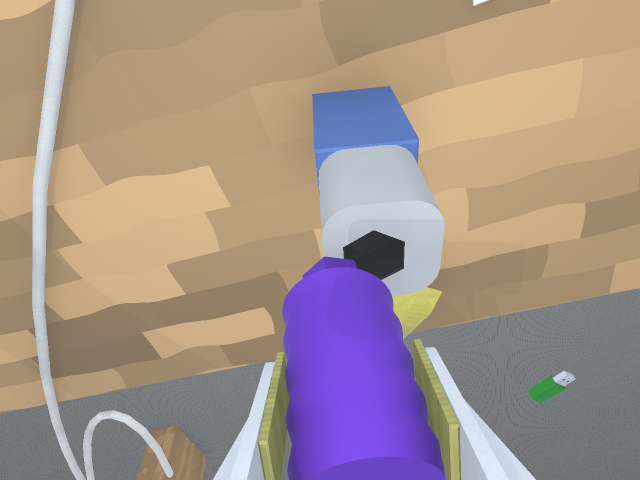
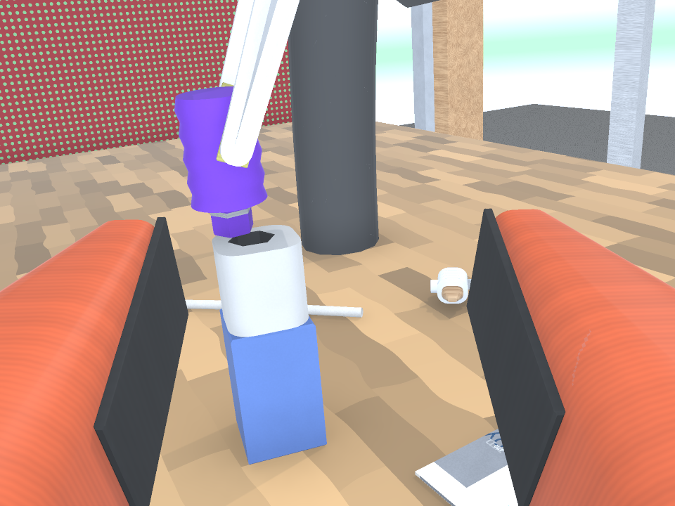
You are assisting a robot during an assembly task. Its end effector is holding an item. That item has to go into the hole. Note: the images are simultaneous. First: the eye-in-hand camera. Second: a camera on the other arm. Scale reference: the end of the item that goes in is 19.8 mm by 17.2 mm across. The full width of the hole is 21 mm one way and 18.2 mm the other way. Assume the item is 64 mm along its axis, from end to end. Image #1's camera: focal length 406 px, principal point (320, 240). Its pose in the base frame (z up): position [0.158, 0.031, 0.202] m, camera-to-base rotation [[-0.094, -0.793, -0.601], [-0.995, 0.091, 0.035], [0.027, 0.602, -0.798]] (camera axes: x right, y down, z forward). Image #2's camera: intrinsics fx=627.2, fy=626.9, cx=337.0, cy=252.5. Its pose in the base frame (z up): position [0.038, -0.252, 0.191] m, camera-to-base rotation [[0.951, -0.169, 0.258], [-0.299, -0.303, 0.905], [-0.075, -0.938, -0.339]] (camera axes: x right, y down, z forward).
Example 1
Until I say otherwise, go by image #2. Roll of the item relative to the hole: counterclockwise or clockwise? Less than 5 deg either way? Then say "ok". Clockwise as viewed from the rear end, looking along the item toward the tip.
Counterclockwise

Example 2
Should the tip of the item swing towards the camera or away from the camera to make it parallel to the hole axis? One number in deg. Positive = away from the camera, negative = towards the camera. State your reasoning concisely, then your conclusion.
If it were straight, the item would be seen about 73° from end-on
It's seen about 69° from end-on
Its rear end leans 73 - 69 = 4° towards the camera, so its tip points away from the camera
Final answer: -4

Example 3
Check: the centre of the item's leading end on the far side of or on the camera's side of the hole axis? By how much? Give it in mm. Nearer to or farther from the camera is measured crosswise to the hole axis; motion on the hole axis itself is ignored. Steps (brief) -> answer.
Image #2: tip at (234, 230), hole at (251, 238)
Image #1: tip at (332, 277), hole at (374, 258)
Let g be the gap along the axis, d the offset away from image #2's camera, and s the offset to the right in image #2
s ≈ -7.4 mm
In image #2 it looks 4.6 mm out along the axis: 0.95 g + 0.3 d = 4.6
In image #1 it looks -14.3 mm across the axis (right is positive): -0.96 d + 0.26 s = -14.3
Solving: g = 0.8 mm, d = 12.9 mm
Final answer: 12.9 mm to the far side

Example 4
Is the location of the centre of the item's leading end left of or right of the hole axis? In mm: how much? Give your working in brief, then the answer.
Tip at (234, 230), hole at (251, 238)
Gap along the axis ≈ 0.8 mm
Pushed straight in, it lands at (234, 232)
Its miss has a component of 16.2 px left
Scale that way ≈ 2.19 px/mm
Offset = 16.2 / 2.19 = 7.4 mm
Final answer: 7.4 mm left
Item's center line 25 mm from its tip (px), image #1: (343, 339)
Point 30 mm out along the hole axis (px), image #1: (389, 333)
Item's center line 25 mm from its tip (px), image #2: (226, 179)
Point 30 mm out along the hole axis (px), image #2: (243, 173)
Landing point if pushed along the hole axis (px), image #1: (332, 275)

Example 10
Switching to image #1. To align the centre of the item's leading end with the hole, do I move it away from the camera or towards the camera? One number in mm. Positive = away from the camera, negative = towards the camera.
-4.9

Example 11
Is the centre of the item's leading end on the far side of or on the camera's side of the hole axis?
Far side
